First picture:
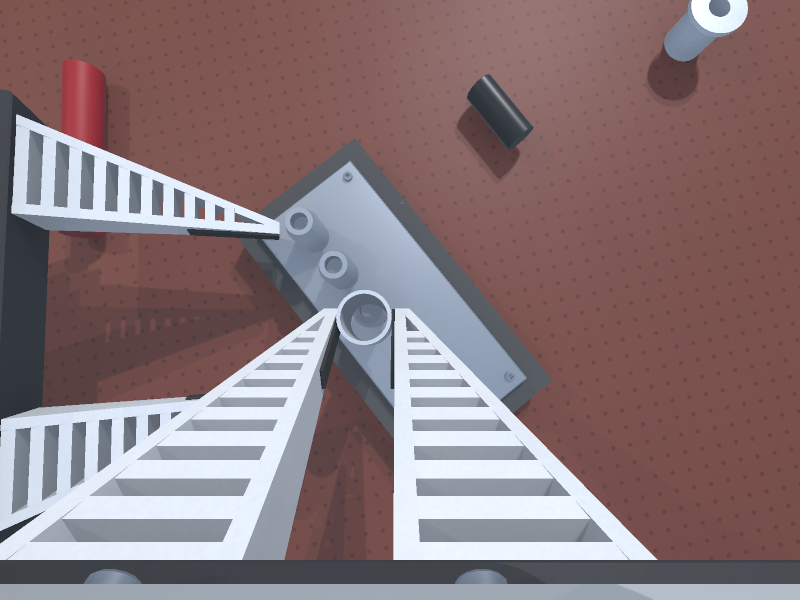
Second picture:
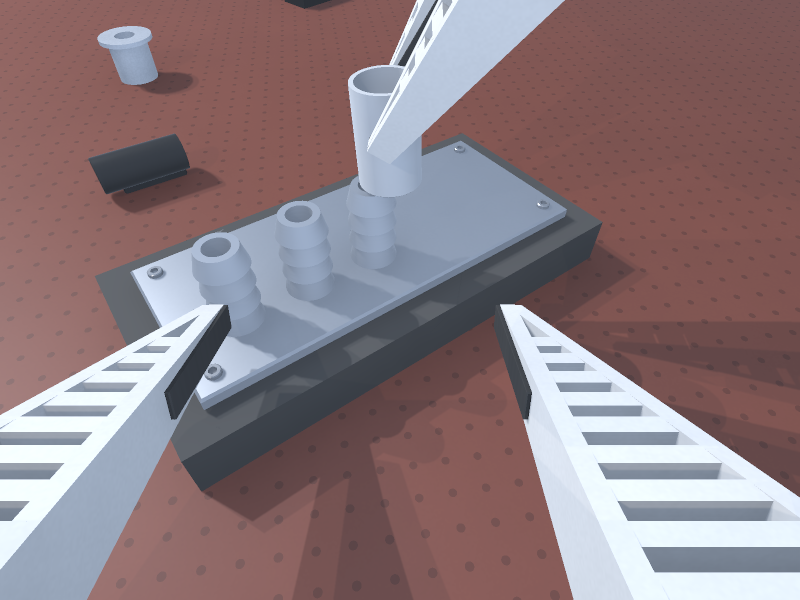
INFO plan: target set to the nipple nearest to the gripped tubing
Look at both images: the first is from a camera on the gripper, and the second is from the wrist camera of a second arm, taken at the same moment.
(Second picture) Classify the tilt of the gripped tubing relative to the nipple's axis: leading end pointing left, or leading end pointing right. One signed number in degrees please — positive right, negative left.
3
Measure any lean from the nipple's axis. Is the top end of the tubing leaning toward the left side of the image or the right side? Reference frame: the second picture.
Left side
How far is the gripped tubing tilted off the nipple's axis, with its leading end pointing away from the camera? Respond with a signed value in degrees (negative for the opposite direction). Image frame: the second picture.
-1
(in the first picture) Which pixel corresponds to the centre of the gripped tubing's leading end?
(370, 323)
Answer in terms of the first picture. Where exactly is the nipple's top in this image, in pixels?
(368, 308)
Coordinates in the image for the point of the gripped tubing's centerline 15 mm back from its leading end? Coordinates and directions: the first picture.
(366, 319)
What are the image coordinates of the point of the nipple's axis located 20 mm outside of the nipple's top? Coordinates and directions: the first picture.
(362, 305)
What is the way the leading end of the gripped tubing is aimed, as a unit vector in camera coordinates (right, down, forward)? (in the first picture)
[0.00, 0.12, 0.99]
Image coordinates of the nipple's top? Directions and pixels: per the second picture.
(370, 184)
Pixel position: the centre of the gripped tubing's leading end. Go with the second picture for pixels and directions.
(390, 179)
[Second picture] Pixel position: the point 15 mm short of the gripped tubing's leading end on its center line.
(387, 124)
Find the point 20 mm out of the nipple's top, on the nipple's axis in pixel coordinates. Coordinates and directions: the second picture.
(367, 109)
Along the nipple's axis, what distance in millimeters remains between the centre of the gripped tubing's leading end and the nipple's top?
1.1 mm
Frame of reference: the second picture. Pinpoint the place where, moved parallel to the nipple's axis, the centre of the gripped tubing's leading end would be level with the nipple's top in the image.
(390, 183)
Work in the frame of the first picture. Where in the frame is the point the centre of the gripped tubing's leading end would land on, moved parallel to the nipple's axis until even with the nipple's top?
(370, 323)
